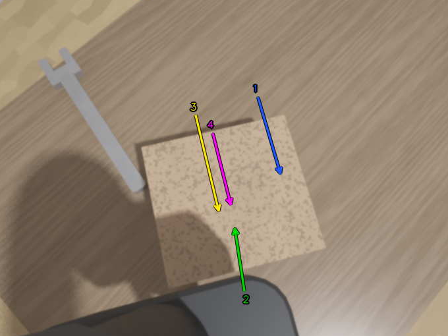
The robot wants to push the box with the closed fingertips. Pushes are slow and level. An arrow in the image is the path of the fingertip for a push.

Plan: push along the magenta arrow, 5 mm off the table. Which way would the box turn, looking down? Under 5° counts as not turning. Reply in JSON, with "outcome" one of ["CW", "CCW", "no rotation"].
{"outcome": "no rotation"}
